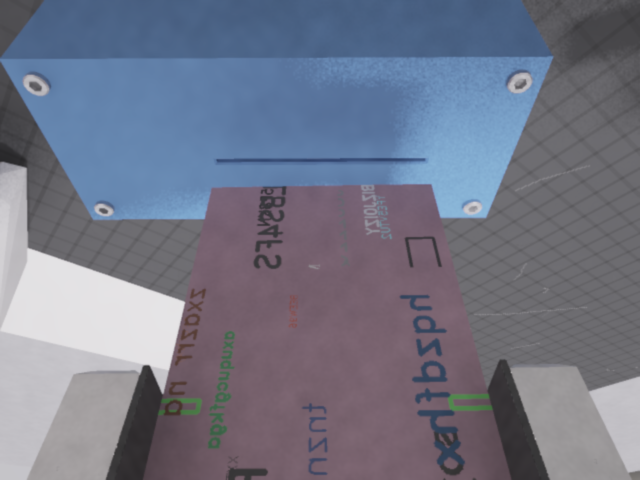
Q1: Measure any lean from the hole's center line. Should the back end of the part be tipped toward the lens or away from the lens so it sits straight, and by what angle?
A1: Away from the lens, 6°
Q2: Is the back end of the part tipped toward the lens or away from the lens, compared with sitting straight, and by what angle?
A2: Toward the lens, 6°
